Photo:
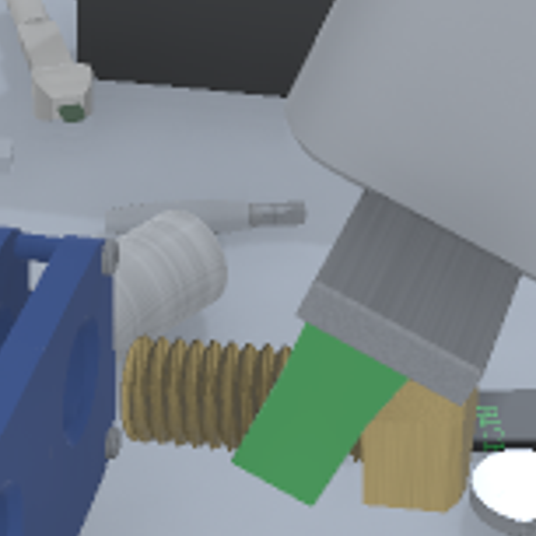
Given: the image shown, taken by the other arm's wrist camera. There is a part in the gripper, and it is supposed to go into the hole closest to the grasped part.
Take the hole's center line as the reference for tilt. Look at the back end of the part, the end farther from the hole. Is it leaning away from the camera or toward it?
Toward it
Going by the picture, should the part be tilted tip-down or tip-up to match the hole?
tip-up
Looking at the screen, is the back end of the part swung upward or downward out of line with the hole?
upward
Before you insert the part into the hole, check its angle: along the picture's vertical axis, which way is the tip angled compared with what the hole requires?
Down
